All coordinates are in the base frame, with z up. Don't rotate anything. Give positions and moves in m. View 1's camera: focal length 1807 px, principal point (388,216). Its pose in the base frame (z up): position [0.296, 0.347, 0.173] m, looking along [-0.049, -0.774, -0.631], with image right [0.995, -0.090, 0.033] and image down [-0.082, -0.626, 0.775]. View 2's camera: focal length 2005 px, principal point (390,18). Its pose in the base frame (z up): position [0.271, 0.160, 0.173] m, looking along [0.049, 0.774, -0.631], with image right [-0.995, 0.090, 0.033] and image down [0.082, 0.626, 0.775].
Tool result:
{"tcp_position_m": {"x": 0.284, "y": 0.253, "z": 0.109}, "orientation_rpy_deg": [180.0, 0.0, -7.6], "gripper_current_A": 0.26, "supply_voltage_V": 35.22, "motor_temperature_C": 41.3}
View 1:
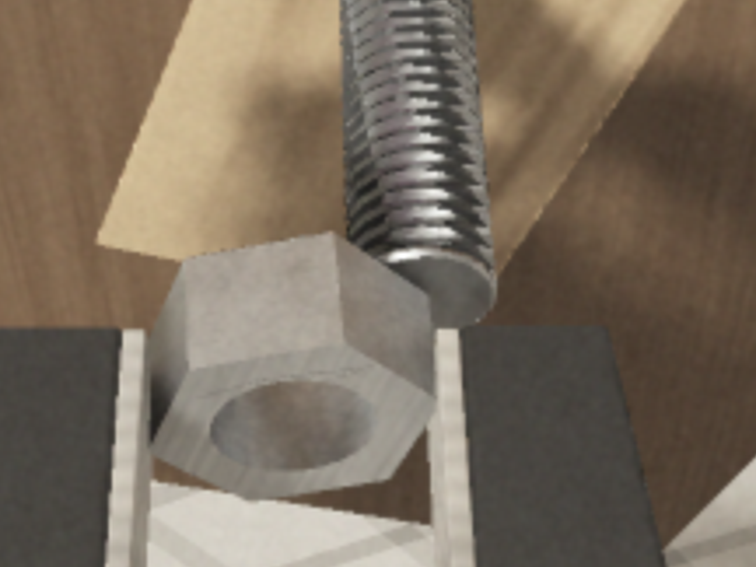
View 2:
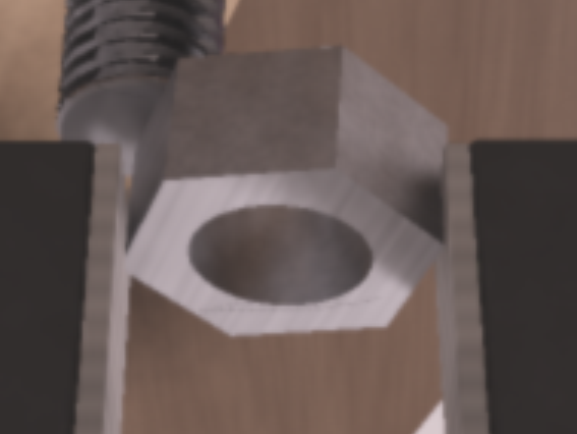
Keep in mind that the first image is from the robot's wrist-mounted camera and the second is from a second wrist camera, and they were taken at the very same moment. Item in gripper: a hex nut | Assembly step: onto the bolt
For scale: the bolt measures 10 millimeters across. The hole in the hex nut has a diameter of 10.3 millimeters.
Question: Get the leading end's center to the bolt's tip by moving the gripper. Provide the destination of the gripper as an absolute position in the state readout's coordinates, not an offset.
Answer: {"x": 0.293, "y": 0.253, "z": 0.108}
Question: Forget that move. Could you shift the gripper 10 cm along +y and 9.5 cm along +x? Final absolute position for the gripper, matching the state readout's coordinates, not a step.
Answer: {"x": 0.379, "y": 0.353, "z": 0.109}
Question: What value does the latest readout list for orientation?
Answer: [180.0, 0.0, -7.6]
